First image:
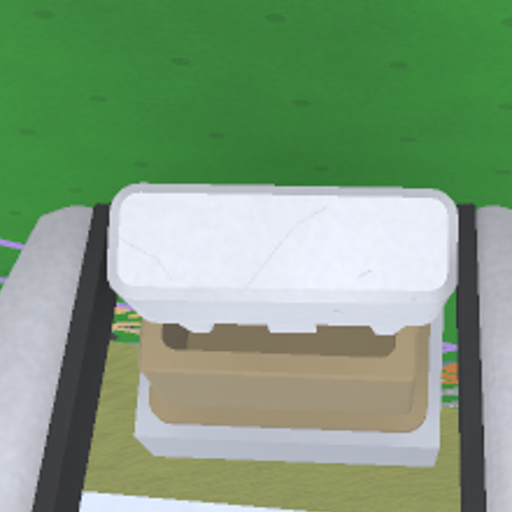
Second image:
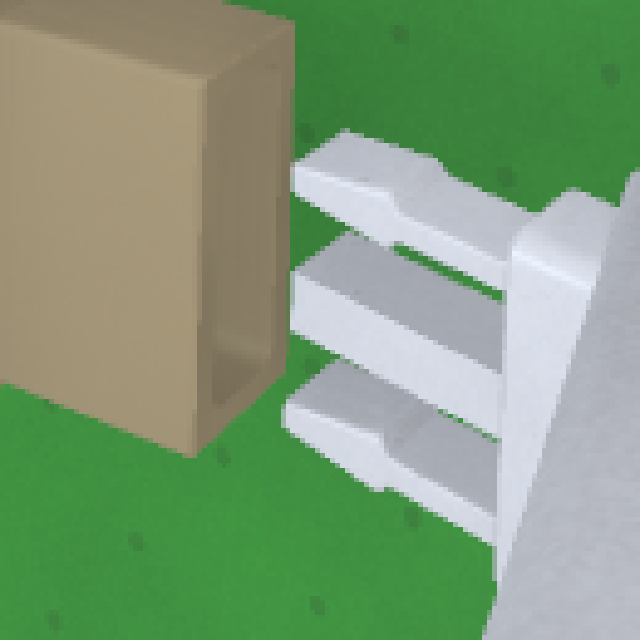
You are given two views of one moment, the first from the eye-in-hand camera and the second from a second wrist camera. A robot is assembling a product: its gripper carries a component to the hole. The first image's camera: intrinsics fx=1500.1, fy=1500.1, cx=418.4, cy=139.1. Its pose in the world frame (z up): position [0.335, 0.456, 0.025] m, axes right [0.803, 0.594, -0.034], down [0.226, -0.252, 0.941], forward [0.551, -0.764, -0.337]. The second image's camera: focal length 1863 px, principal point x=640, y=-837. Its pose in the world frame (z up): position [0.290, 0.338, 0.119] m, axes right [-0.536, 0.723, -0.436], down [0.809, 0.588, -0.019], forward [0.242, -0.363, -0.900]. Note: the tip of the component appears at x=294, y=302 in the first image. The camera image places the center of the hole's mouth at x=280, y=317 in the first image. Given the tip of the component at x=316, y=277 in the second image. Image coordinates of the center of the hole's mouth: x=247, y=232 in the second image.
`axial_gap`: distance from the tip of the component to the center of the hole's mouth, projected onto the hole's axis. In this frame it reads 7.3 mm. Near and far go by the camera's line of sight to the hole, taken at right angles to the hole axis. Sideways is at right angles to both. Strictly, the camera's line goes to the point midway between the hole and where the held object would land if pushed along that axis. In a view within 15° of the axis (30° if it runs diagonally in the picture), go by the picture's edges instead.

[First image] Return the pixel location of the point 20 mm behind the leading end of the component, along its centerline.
x=290, y=278
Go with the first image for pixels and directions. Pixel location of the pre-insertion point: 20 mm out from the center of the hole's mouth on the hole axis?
x=268, y=274
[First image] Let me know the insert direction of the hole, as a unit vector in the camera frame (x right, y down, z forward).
[-0.03, 0.34, 0.94]
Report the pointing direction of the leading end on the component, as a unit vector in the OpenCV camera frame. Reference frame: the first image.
[-0.06, 0.22, 0.97]
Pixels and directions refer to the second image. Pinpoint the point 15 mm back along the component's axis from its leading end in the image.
x=454, y=346
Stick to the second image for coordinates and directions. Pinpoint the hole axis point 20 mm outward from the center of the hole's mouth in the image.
x=442, y=297
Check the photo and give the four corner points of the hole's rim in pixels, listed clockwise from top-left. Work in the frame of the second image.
x=220, y=98, x=280, y=57, x=272, y=360, x=211, y=416
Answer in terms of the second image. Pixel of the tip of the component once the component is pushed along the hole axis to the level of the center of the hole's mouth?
x=247, y=253
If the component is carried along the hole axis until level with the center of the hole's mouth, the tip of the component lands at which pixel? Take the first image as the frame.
x=297, y=317
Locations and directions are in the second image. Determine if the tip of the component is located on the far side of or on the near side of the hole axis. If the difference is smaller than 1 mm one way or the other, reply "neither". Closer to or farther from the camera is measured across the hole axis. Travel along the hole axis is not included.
far side
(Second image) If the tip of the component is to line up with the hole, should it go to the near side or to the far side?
near side
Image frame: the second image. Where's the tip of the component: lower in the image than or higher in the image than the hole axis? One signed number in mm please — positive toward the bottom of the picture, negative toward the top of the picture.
1.5
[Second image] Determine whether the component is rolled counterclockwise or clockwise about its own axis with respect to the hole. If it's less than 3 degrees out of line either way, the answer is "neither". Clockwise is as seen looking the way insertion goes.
neither
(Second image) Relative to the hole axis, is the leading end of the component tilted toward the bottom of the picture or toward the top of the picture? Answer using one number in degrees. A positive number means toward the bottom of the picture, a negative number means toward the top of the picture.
-5.5
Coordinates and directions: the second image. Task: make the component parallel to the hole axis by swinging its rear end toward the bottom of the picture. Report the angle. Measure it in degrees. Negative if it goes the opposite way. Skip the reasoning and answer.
-5.5
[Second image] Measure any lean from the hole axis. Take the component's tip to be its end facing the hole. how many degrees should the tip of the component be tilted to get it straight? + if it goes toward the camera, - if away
+4.1°
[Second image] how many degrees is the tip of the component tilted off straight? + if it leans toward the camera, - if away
-4.1°
